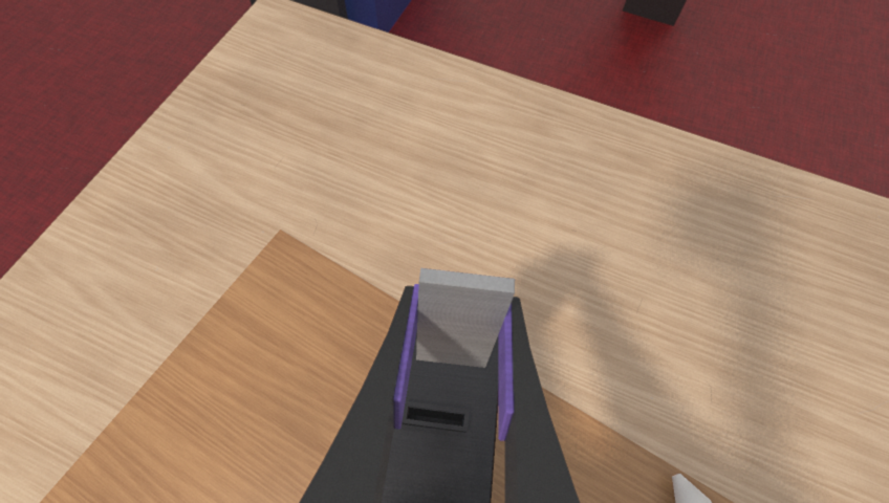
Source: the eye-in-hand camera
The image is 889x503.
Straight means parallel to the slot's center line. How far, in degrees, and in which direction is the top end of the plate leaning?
3° to the right
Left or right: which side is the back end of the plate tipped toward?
Right
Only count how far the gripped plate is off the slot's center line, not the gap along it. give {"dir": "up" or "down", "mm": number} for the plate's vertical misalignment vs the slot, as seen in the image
{"dir": "up", "mm": 9.8}
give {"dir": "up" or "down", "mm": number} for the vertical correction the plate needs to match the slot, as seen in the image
{"dir": "down", "mm": 9.8}
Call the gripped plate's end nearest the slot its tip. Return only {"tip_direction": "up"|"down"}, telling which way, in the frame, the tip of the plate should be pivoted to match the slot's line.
{"tip_direction": "up"}
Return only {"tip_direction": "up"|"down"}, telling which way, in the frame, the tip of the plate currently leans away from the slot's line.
{"tip_direction": "down"}
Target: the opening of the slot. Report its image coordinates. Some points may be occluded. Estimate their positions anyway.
(435, 416)
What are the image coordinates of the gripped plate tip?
(451, 358)
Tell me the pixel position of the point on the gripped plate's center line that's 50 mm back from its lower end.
(466, 284)
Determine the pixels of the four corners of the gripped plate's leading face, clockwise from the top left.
(417, 348), (485, 356), (485, 367), (416, 360)
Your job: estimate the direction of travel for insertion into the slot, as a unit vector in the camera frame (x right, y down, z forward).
[-0.01, 0.44, 0.90]
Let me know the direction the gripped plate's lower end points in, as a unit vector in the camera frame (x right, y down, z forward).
[-0.06, 0.52, 0.85]
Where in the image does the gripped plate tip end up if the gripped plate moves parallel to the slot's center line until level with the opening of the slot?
(448, 391)
